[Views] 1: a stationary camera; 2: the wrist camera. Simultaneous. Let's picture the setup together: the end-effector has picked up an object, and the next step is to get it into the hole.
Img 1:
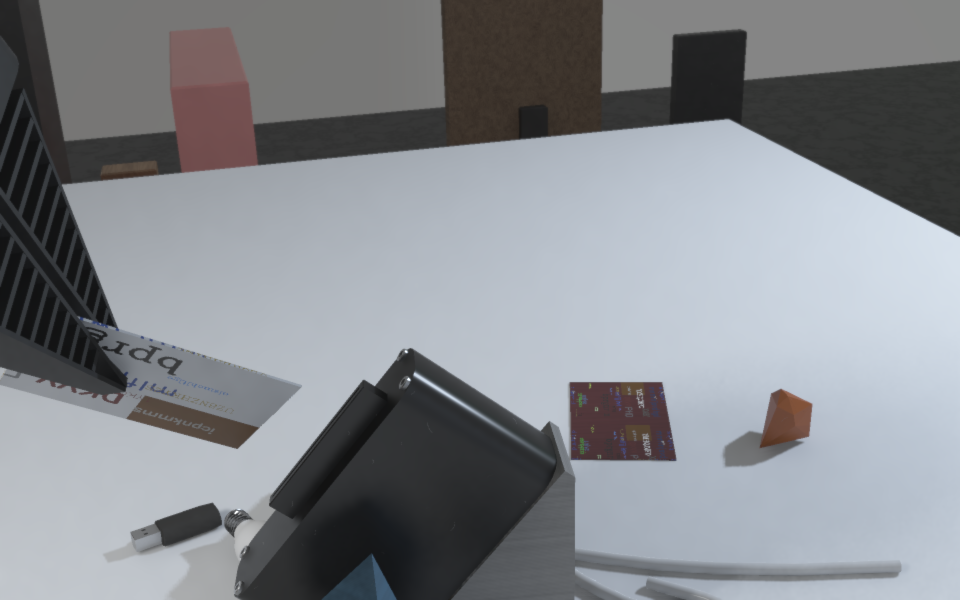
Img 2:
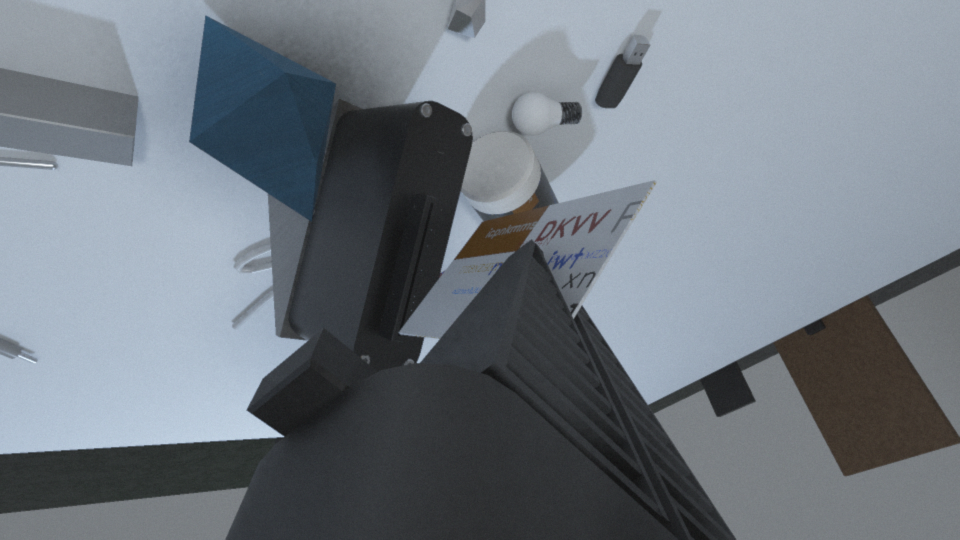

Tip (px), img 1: (268, 418)
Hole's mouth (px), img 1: (315, 443)
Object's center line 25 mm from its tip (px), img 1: (201, 399)
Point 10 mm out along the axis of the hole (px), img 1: (291, 429)
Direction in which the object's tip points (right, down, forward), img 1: [0.84, 0.31, 0.45]
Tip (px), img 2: (442, 275)
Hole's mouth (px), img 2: (415, 269)
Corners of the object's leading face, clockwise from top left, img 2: (479, 224), (481, 225), (402, 331), (400, 329)
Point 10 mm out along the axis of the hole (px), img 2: (430, 273)
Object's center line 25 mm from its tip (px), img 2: (477, 272)
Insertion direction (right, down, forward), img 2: [-0.65, -0.15, 0.75]
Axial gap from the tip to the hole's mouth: 19.4 mm
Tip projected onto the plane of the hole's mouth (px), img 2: (413, 267)
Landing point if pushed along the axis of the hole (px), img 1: (314, 445)
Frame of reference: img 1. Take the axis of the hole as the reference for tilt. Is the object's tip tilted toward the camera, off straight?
No.
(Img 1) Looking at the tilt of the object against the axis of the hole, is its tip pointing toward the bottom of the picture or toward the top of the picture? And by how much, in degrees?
Up, 13.7°
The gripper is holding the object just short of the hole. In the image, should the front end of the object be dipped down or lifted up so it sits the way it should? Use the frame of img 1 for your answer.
down
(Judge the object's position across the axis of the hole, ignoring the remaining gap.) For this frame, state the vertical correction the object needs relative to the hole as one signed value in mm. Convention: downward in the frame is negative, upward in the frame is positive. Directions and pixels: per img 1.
+1.0 mm
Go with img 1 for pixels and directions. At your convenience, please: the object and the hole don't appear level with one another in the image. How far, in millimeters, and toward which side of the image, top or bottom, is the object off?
Toward the bottom, 1.0 mm
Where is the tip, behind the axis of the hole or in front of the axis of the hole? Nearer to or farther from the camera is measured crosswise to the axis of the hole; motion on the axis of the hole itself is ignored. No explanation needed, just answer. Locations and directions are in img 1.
In front
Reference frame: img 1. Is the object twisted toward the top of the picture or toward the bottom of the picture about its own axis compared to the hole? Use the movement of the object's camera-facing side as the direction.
Down
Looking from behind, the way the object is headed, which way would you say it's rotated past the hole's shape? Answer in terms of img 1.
Clockwise.
